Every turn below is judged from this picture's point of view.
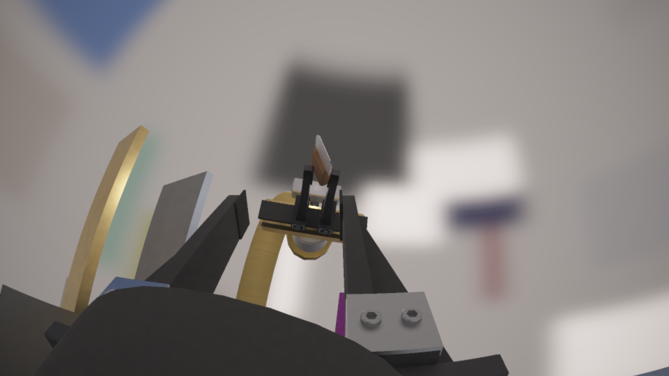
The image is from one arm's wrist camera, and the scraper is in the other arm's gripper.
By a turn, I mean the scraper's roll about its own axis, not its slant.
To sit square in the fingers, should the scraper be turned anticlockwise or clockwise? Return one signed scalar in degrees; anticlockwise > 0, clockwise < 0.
-32
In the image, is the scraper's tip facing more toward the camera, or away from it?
Toward
